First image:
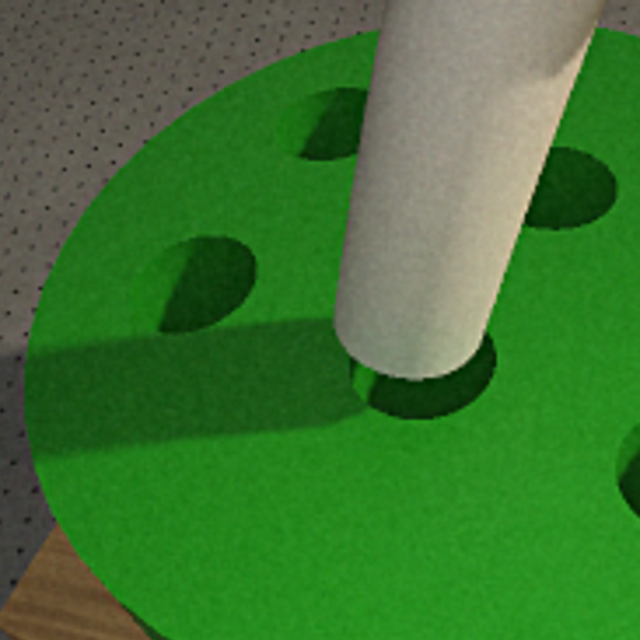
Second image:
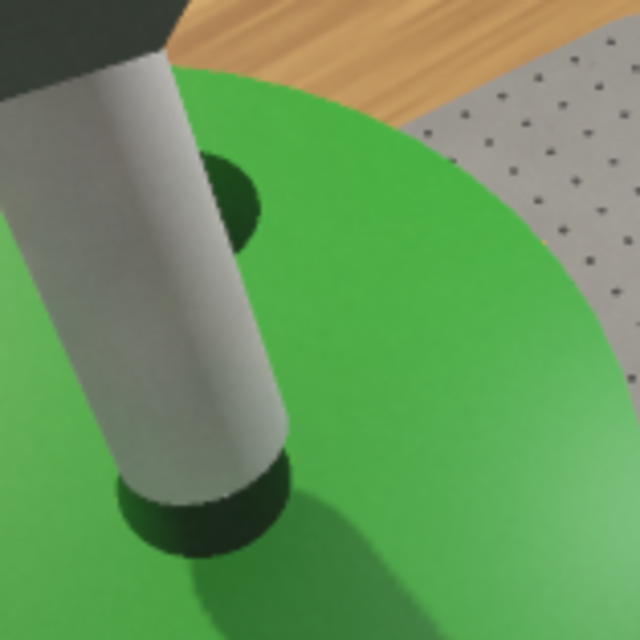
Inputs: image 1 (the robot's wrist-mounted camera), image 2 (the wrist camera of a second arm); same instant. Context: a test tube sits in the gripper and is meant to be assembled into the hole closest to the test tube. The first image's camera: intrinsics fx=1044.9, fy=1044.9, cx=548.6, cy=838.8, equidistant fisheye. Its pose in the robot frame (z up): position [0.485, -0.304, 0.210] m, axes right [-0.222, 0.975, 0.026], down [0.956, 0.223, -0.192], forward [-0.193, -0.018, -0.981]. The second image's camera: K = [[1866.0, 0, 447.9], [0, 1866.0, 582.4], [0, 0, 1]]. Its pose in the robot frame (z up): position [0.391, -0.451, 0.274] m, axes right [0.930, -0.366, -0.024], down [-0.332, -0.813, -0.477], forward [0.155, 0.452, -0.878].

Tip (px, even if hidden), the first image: (407, 325)
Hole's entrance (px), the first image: (422, 360)
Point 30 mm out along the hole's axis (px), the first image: (402, 205)
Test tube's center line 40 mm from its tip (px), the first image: (469, 84)
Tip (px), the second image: (203, 444)
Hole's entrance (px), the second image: (204, 481)
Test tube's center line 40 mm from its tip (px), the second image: (88, 150)
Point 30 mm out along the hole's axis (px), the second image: (161, 322)
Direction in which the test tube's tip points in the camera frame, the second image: [0.17, 0.62, 0.77]
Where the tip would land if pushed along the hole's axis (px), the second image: (214, 486)
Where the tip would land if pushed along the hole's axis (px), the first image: (413, 364)
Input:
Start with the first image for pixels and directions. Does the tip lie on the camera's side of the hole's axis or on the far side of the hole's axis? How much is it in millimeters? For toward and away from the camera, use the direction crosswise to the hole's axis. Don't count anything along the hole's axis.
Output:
Camera's side, 0.5 mm
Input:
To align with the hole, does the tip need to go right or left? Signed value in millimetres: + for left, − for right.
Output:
-1.3
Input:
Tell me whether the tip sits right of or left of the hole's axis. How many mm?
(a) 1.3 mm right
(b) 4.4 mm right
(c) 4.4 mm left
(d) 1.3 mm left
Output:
d
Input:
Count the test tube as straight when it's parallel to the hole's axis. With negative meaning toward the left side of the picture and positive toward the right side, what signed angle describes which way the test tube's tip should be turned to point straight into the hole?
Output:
+13°
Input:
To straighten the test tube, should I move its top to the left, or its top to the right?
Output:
Top to the left
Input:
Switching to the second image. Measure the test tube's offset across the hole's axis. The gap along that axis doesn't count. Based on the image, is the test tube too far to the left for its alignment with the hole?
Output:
No
